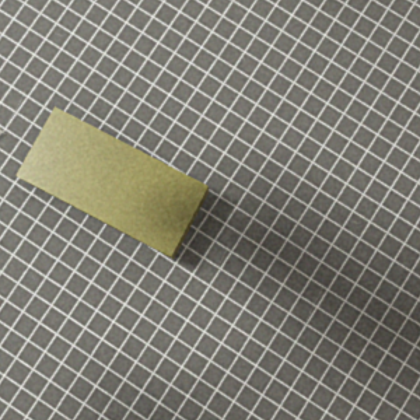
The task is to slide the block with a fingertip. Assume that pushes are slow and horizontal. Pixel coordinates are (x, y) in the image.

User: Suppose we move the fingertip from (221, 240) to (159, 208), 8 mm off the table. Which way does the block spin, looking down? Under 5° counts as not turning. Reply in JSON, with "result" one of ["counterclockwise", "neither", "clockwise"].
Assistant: {"result": "neither"}

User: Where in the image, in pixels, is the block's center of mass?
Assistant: (114, 183)

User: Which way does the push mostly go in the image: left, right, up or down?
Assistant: left
